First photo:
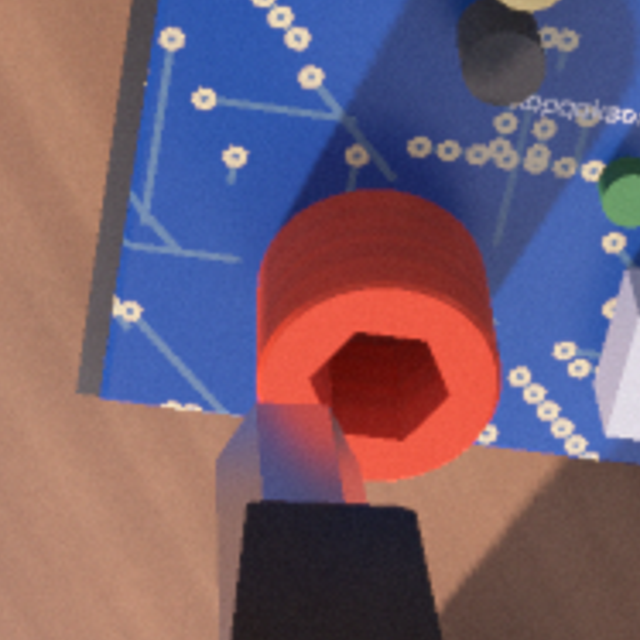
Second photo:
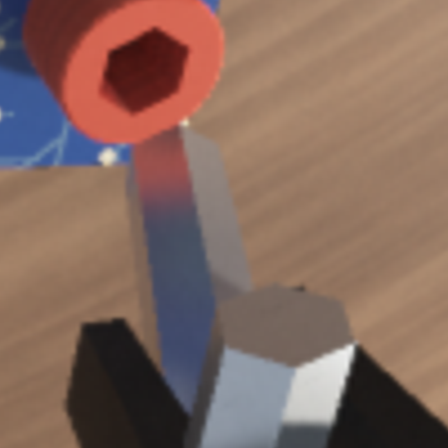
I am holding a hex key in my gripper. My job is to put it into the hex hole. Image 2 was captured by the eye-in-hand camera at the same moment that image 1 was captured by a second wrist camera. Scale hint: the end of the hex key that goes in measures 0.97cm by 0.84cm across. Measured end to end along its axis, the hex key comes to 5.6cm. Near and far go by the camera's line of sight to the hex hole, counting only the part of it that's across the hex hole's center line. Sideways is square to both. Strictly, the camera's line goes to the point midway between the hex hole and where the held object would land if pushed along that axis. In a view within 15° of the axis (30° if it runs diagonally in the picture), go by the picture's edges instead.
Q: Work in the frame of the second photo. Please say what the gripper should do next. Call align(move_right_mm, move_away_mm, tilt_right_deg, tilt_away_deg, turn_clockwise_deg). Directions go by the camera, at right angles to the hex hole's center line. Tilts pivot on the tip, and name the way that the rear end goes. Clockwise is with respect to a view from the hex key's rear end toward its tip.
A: align(3.2, -5.7, 12, 11, 5)
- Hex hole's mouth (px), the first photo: (379, 387)
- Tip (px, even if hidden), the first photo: (287, 459)
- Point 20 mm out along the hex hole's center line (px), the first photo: (394, 577)
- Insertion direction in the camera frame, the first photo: [-0.05, -0.48, 0.88]
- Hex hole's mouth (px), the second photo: (144, 71)
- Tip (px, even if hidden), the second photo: (171, 163)
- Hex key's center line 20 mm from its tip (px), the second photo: (192, 278)
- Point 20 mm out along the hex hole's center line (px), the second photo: (224, 173)
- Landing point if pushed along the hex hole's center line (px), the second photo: (144, 126)
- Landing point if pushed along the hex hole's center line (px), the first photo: (286, 393)
